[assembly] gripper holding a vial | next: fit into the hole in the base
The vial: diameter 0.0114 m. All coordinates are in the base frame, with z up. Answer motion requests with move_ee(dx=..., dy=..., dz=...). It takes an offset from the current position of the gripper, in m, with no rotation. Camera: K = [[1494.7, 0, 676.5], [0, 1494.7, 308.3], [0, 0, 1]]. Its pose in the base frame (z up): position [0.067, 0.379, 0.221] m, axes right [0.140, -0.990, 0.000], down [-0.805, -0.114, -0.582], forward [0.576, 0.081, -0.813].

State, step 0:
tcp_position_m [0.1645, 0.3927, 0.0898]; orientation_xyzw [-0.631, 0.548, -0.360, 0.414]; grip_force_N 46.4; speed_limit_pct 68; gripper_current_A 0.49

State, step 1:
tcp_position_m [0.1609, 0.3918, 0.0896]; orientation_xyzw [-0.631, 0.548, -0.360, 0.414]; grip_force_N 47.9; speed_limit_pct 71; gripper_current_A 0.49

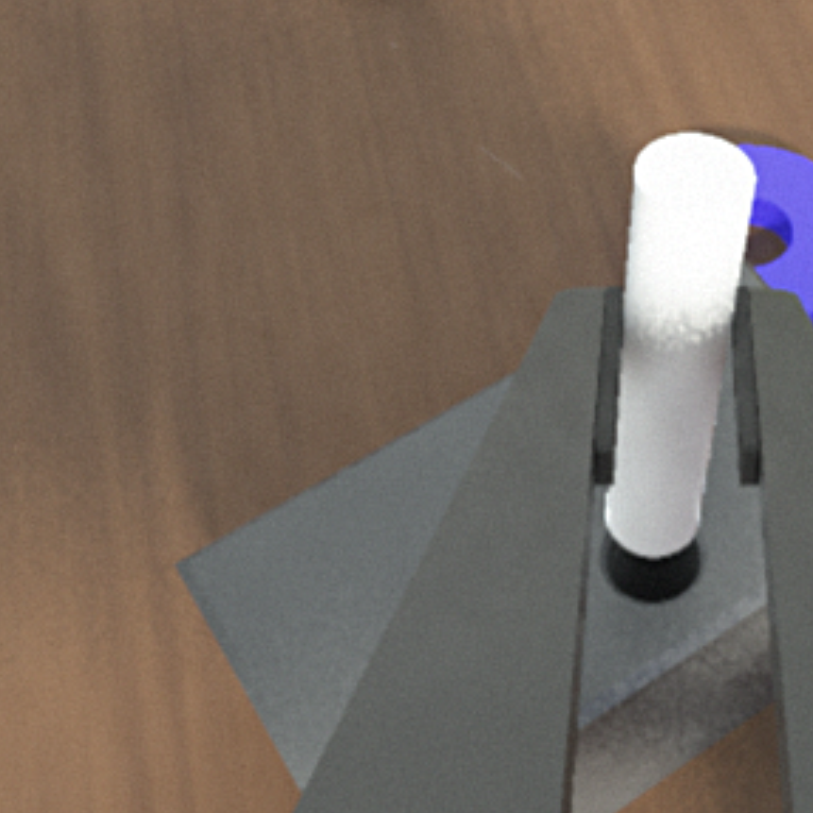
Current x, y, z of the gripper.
[0.1609, 0.3918, 0.0896]
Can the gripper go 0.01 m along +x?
move_ee(dx=0.0100, dy=0.0000, dz=0.0000)
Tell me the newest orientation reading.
[-0.631, 0.548, -0.360, 0.414]
